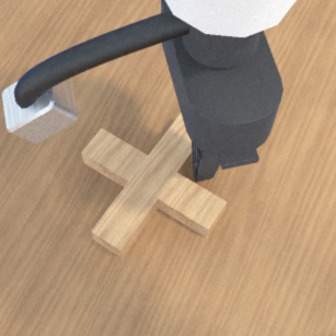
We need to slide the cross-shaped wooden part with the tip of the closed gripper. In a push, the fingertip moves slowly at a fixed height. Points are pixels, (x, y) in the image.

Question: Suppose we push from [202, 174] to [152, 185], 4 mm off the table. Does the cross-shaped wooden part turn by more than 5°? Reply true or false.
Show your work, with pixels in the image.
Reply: In the image, it goes mostly left.
The center of mass is at [153, 181].
The push's line passes through the center of mass.
Pushing left, through the center of mass, slides it with almost no turn.
Answer: false
